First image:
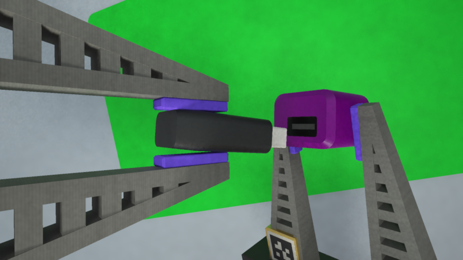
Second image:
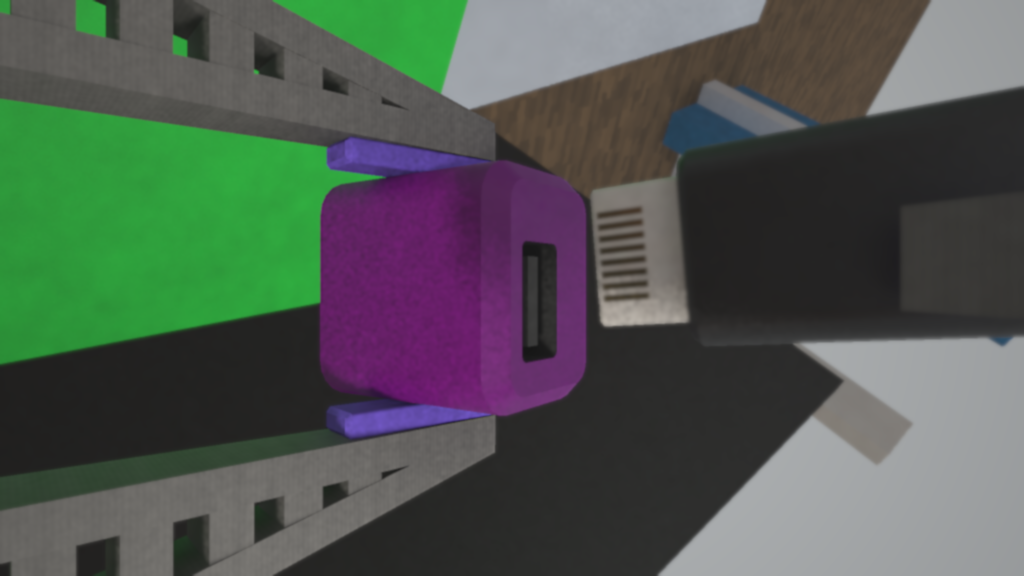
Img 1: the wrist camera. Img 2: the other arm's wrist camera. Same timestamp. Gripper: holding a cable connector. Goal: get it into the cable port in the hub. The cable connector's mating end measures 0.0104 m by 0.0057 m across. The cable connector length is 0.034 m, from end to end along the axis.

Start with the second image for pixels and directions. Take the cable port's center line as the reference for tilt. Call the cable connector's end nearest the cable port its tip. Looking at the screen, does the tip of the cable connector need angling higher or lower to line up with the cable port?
Higher
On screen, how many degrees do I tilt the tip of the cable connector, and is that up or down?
4.3°, up
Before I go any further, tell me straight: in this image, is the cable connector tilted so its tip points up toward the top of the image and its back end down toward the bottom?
No
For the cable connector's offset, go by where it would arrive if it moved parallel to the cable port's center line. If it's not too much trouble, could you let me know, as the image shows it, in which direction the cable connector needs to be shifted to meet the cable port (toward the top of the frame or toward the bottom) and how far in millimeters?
Toward the bottom of the frame, 4 mm
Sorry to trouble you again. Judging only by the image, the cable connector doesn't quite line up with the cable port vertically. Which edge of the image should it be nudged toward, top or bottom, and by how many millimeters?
Bottom, 4 mm
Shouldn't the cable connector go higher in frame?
No
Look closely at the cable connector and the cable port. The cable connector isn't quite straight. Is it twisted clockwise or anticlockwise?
anticlockwise
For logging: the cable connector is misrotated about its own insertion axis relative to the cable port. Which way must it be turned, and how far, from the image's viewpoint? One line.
clockwise 1.7 degrees
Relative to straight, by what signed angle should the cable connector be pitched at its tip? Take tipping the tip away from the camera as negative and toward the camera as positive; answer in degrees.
-4.6°
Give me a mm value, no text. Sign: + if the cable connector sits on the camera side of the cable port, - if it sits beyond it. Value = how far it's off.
3
